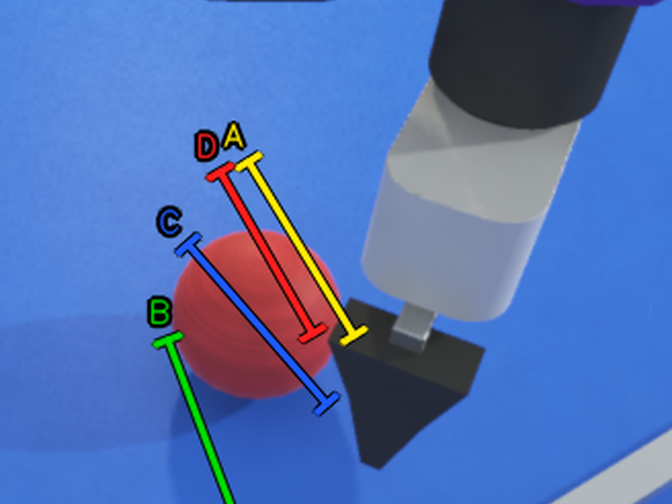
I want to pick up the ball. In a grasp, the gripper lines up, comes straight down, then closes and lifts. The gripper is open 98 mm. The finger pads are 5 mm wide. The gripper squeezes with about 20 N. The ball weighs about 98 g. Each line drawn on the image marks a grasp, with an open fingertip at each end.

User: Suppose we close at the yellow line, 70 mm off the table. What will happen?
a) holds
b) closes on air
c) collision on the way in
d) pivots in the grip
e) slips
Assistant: b
